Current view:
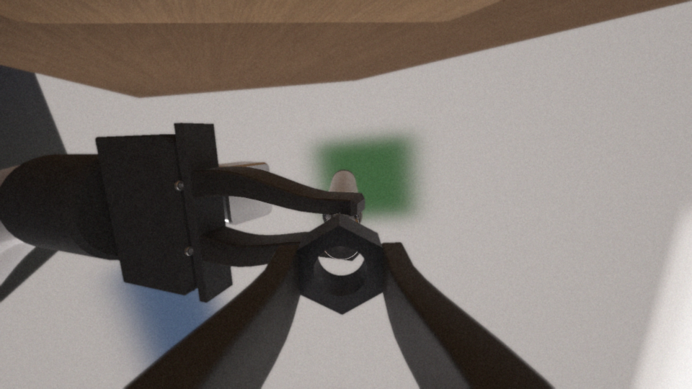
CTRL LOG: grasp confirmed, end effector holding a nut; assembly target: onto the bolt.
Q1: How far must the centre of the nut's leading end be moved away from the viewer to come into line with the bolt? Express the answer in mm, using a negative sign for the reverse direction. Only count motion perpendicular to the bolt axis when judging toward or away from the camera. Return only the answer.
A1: -1.9
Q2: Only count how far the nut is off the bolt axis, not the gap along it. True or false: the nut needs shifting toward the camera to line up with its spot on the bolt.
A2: True
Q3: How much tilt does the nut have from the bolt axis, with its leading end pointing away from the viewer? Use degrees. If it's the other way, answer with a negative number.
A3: 0
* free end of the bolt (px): (341, 241)
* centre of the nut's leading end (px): (341, 253)
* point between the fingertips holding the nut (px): (341, 264)
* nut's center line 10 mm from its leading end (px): (340, 266)
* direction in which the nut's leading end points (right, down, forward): [0.00, -0.20, 0.98]
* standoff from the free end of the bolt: 7.4 mm
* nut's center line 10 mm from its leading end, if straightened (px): (340, 266)
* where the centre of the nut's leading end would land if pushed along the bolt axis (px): (341, 245)
